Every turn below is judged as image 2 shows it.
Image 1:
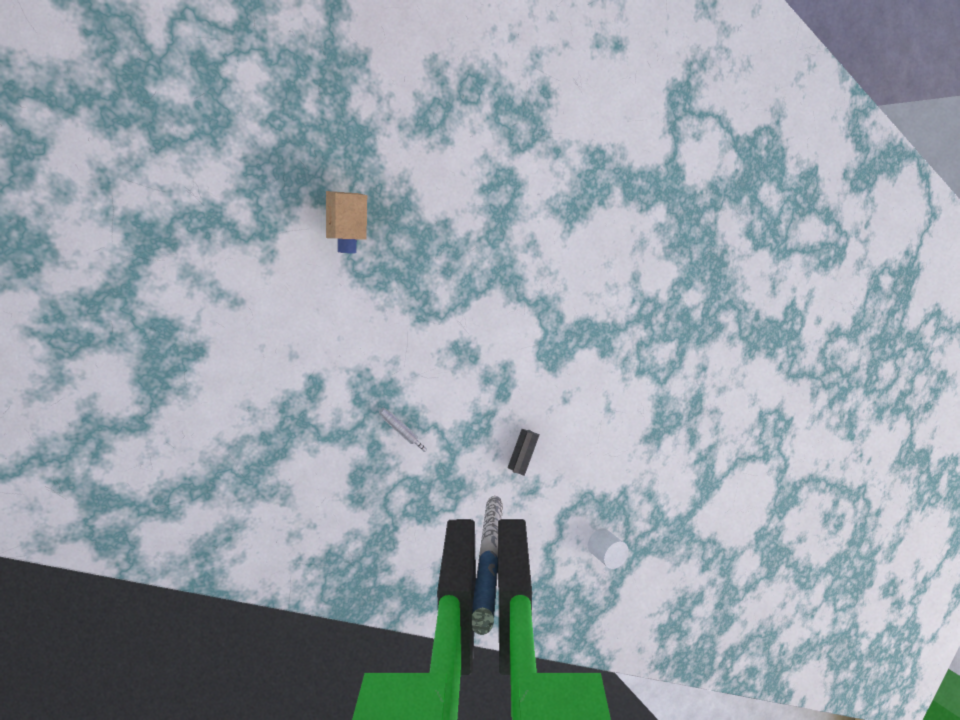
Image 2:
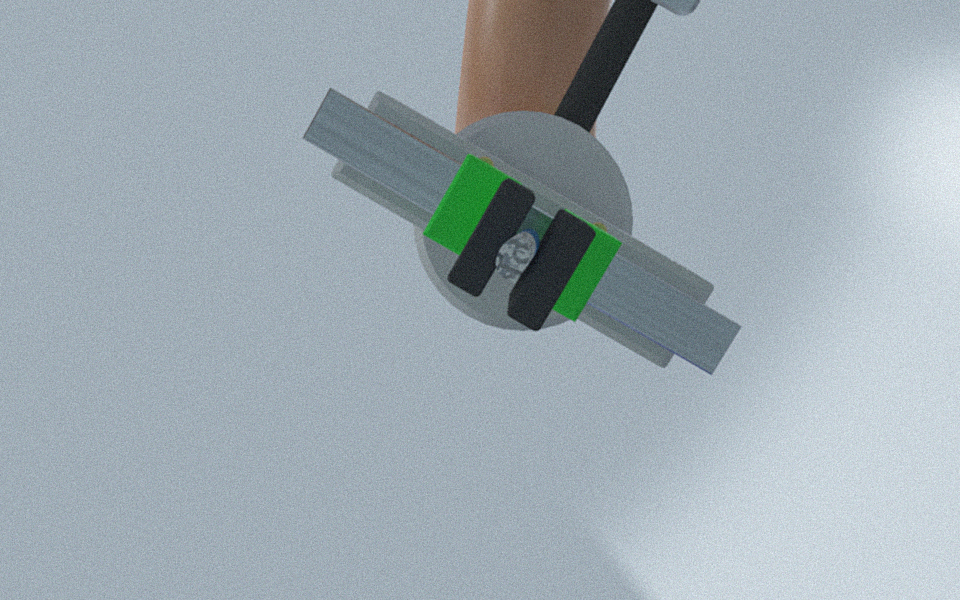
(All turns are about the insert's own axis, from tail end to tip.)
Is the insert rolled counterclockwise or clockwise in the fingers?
Counterclockwise
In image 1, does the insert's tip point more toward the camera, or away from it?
Away
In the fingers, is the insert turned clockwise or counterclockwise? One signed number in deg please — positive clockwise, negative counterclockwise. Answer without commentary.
-7
